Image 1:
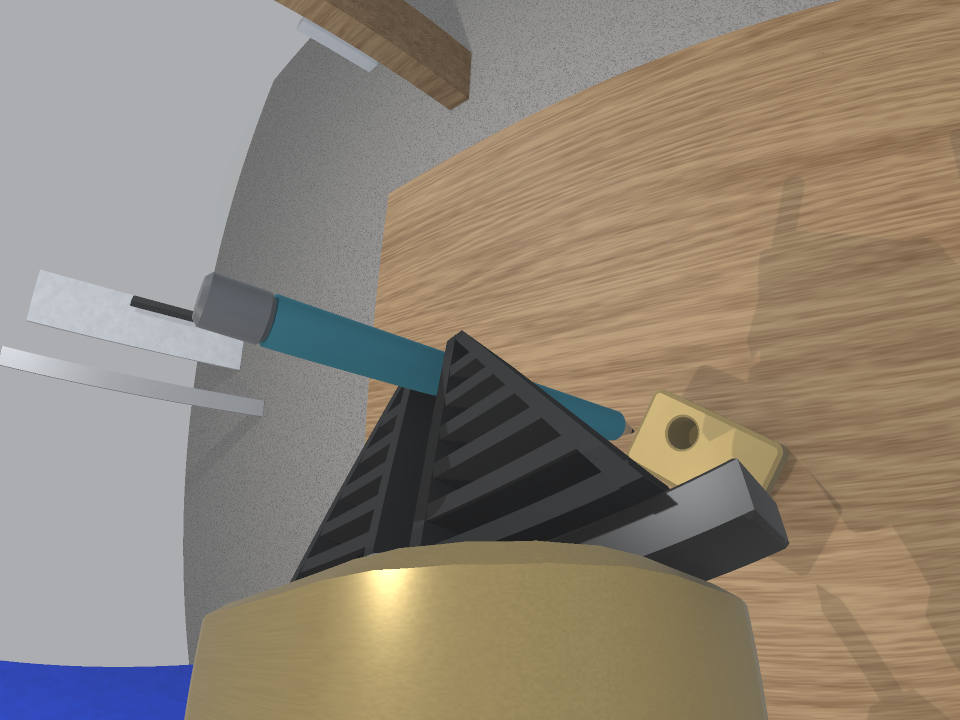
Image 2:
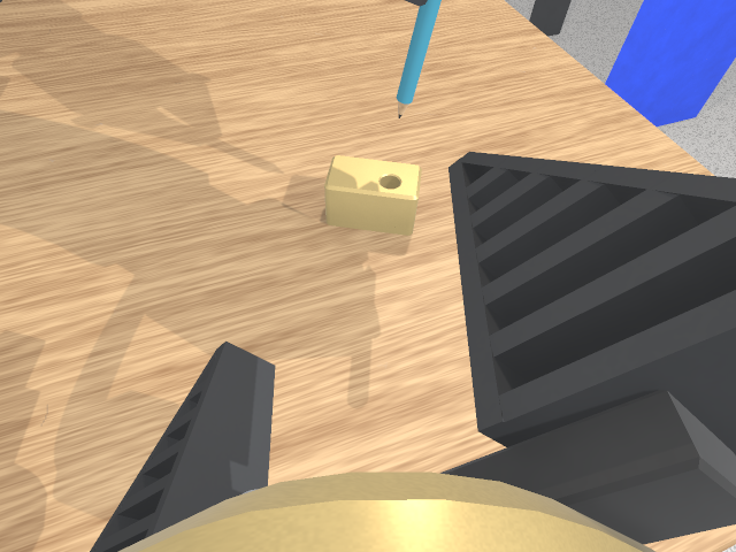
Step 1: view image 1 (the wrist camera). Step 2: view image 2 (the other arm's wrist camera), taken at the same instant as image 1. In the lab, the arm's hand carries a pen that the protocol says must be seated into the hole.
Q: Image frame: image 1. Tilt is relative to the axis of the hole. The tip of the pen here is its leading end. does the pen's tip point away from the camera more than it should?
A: no

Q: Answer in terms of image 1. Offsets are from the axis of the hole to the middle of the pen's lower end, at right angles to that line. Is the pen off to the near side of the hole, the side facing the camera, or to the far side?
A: far

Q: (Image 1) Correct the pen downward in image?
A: No

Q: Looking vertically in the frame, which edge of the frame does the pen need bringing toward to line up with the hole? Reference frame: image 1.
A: The top edge

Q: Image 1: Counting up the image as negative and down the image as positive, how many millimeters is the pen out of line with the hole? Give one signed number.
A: +2.6 mm

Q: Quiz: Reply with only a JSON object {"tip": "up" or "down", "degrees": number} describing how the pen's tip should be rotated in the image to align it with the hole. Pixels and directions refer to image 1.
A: {"tip": "up", "degrees": 3.0}
